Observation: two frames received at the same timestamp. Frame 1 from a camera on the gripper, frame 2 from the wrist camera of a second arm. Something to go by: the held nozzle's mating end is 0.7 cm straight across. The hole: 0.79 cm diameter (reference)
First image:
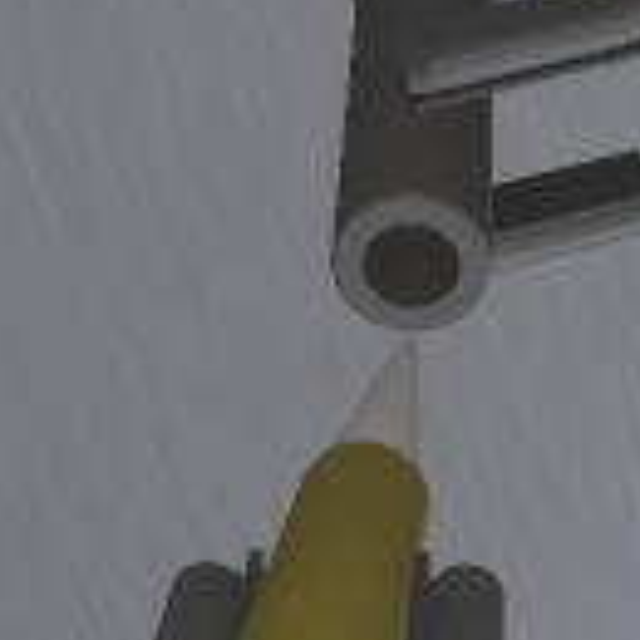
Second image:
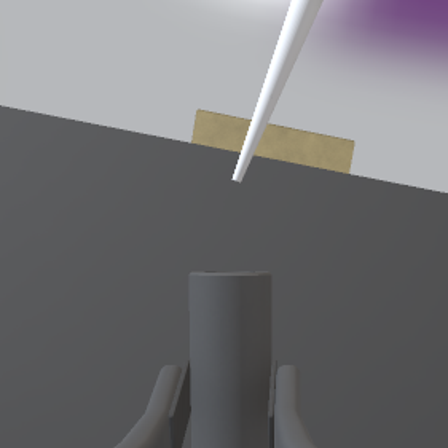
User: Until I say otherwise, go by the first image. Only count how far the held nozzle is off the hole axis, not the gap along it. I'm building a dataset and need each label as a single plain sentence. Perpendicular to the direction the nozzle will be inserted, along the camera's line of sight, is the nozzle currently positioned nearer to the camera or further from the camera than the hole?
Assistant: It is positioned nearer to the camera.
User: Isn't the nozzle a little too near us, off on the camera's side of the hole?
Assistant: Yes
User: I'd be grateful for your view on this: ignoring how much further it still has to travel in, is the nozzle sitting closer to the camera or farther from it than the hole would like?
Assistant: closer
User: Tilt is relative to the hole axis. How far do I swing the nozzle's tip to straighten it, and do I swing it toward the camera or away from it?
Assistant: 22°, toward the camera
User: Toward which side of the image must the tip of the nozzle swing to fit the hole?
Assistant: Left
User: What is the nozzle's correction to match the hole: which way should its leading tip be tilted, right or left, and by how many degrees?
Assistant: Left, 2 degrees
